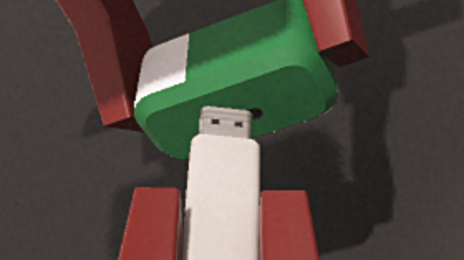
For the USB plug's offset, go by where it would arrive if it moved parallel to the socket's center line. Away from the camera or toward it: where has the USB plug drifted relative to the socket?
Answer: Toward it
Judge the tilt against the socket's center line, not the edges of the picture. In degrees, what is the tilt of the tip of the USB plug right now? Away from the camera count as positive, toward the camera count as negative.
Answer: -4°
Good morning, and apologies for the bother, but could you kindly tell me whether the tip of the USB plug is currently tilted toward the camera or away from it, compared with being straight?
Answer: Toward
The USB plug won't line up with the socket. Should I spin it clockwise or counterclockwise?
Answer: Spin it 33° counterclockwise.
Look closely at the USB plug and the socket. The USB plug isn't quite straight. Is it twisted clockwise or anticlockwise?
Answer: clockwise
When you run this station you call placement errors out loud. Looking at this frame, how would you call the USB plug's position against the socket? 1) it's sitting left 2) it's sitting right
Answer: 1
